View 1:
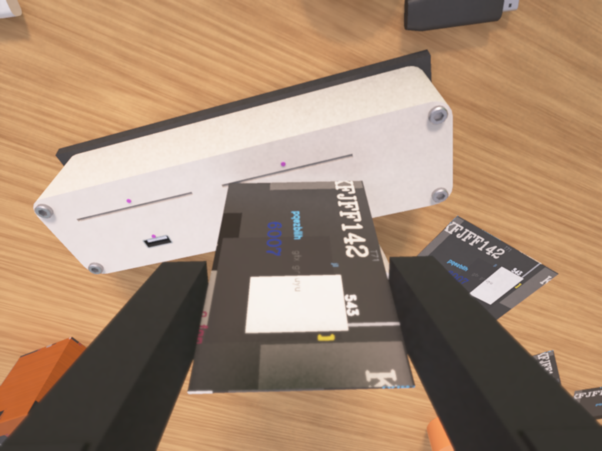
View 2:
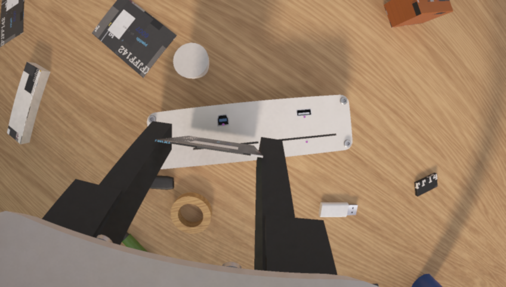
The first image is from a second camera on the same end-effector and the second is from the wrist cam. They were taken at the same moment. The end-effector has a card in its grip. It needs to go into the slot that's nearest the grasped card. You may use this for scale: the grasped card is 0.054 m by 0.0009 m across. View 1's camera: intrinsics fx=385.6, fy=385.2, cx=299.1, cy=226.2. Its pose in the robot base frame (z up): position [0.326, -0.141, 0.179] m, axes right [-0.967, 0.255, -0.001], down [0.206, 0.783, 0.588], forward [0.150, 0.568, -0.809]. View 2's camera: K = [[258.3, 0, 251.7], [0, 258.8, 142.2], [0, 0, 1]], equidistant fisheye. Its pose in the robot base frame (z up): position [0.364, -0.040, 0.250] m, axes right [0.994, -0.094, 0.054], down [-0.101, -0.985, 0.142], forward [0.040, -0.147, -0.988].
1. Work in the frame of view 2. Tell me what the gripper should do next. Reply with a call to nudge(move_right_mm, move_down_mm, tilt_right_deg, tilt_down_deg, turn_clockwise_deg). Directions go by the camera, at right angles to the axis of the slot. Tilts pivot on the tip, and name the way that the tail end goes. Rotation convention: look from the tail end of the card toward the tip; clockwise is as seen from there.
nudge(3.4, 4.0, 0, 0, -14)
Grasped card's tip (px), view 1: (295, 182)
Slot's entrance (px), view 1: (285, 171)
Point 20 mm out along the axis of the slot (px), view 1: (285, 201)
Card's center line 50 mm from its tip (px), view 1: (298, 275)
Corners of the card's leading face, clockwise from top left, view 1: (232, 182), (359, 180), (358, 182), (232, 184)
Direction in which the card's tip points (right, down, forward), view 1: [-0.02, -0.66, 0.75]
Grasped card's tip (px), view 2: (221, 141)
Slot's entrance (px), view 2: (225, 145)
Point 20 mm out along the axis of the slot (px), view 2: (223, 147)
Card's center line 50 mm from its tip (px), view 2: (214, 144)
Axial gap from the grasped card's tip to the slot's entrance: 3.1 mm
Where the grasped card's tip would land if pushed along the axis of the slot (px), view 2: (221, 140)
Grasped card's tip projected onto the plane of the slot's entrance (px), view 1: (295, 178)
